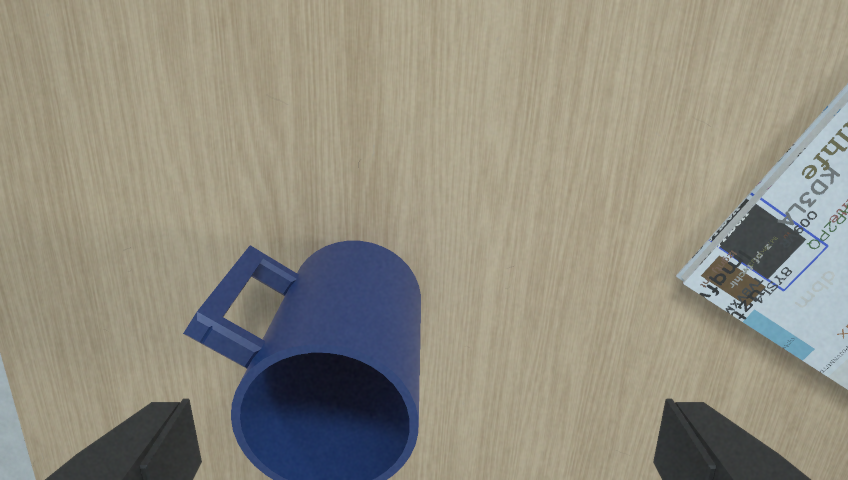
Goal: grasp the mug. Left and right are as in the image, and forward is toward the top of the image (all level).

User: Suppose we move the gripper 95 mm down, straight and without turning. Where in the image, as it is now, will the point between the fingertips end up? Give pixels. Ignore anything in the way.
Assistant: (426, 256)

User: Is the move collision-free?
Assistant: Yes

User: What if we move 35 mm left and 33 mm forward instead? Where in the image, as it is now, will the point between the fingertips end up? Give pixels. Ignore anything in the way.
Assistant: (250, 295)
